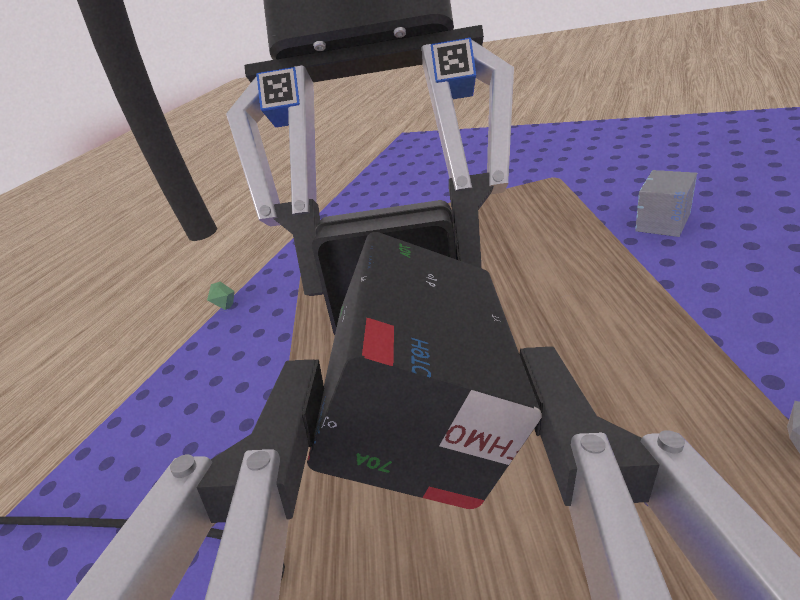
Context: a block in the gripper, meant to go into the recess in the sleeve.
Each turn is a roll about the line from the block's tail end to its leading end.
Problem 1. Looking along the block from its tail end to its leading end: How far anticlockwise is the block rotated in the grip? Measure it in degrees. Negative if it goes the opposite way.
-24
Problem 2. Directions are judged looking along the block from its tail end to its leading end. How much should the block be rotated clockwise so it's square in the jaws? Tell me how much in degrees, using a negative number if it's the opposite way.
-24
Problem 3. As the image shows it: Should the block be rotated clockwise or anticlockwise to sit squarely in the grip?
anticlockwise
